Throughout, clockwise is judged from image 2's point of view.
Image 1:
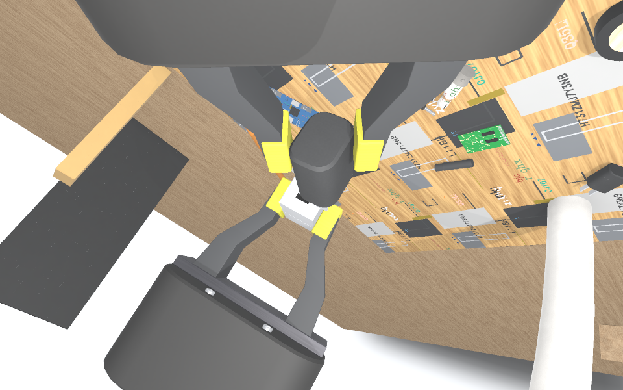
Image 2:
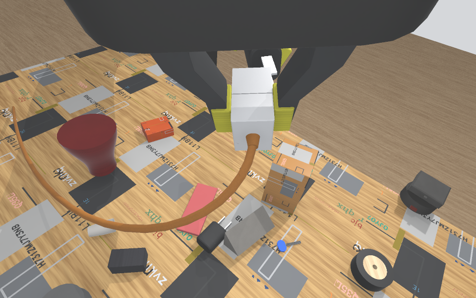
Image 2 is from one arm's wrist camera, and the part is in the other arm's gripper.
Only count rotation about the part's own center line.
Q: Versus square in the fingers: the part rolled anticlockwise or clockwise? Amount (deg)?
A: anticlockwise, 29.8 deg
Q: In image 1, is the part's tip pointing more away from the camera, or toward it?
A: away
